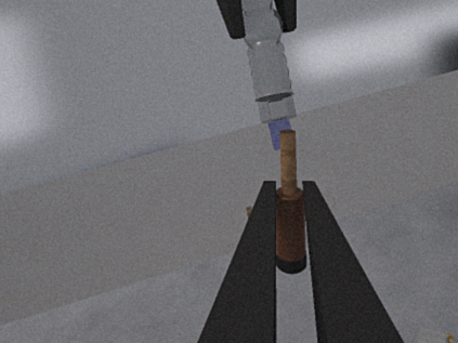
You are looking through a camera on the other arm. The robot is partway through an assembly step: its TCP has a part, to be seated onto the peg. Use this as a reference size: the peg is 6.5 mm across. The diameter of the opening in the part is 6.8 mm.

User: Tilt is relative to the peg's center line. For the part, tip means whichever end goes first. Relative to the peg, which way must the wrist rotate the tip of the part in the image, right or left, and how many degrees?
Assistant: Left, 9.7 degrees
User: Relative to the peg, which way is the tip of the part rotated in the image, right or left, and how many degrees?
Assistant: Right, 9.7 degrees
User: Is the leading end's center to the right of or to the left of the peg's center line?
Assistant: left
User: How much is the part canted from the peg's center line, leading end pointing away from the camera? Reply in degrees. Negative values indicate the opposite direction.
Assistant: -18.6
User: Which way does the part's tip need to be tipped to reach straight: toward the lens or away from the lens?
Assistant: Away from the lens, by 18.6°.
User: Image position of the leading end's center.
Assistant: (278, 119)
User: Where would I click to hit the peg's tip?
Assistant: (287, 131)
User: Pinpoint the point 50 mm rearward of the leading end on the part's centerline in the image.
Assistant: (257, 9)
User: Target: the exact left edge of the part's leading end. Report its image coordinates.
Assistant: (261, 123)
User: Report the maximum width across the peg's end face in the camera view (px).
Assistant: 16 px
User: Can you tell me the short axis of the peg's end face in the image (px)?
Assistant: 4 px
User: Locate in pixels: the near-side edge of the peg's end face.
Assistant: (287, 133)
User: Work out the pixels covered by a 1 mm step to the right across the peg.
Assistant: 2.4
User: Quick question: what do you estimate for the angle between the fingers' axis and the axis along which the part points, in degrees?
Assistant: 14.1 degrees
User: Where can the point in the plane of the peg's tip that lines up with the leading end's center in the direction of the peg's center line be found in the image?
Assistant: (279, 131)
